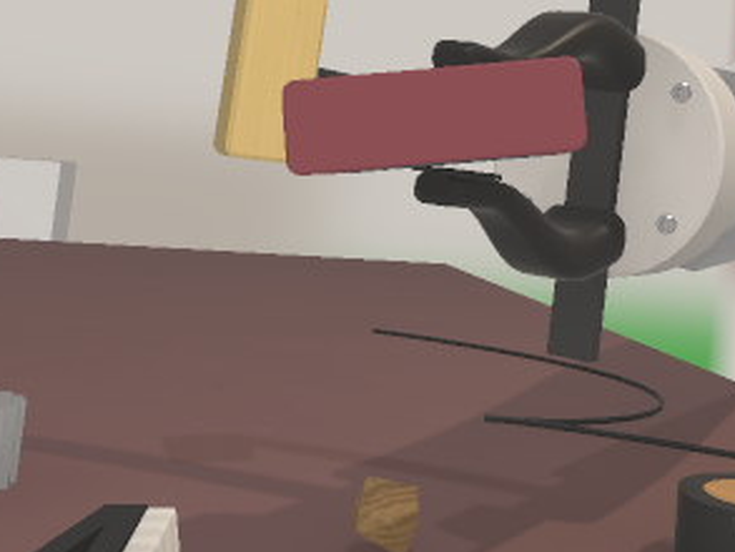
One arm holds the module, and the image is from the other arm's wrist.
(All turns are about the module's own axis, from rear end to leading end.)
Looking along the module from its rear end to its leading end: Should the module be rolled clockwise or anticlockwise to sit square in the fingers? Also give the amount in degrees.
anticlockwise, 12°
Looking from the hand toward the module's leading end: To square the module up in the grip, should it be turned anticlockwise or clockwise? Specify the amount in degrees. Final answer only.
anticlockwise, 12°
